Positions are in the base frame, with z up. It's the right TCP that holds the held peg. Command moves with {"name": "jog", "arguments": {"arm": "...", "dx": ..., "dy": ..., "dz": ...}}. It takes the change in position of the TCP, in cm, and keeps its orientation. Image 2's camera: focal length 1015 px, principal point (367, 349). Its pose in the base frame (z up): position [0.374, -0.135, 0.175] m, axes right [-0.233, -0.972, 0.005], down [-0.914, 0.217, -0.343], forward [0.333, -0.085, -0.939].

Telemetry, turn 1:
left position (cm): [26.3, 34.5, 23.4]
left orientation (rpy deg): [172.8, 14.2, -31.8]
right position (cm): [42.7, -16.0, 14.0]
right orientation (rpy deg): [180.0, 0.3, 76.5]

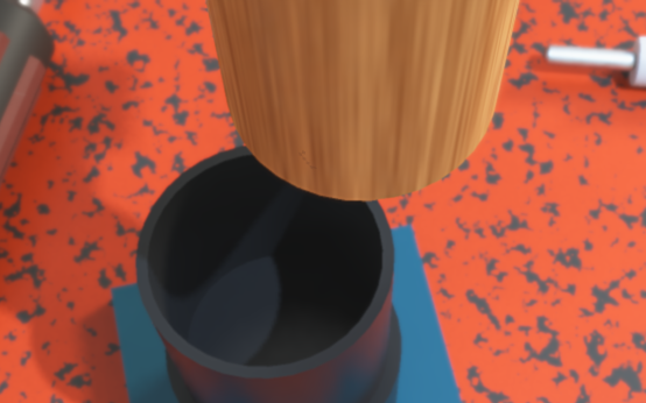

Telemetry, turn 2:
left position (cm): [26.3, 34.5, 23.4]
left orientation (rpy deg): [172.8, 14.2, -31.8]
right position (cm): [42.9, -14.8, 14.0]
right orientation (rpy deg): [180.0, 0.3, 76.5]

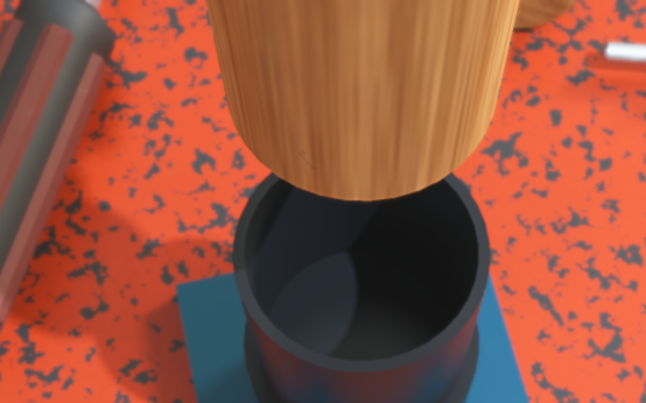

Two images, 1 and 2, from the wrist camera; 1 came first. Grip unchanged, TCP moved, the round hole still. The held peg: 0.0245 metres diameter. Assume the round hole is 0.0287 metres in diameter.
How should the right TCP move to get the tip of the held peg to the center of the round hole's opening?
{"name": "jog", "arguments": {"arm": "right", "dx": 0.0, "dy": 0.0, "dz": -3.3}}
